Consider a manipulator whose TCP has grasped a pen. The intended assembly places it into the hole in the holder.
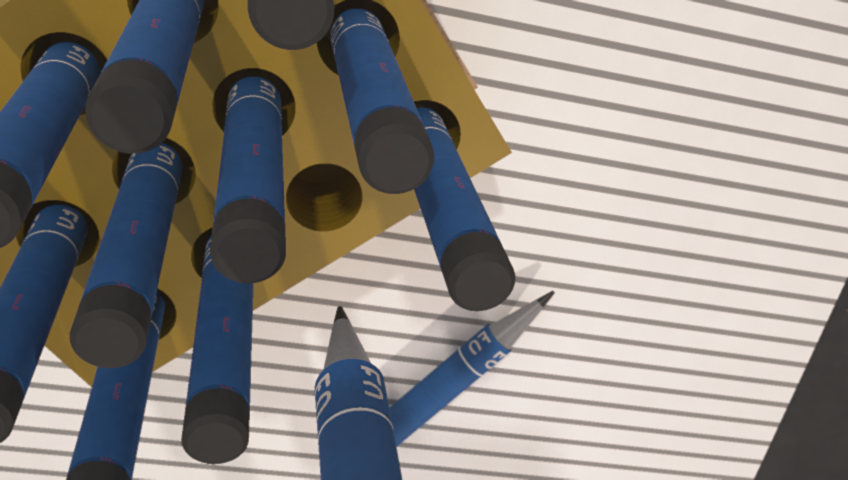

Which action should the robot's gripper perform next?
It's lined up and straight, so slide it straight in.
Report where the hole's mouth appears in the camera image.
x=324, y=198
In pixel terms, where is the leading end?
x=339, y=308
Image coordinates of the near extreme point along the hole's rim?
x=319, y=163
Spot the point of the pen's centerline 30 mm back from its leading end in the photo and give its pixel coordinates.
x=354, y=423
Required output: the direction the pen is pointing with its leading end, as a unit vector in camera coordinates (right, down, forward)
[-0.16, -0.48, 0.86]
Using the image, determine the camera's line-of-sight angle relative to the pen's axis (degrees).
34.2°
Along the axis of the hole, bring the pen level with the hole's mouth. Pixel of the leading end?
x=325, y=198
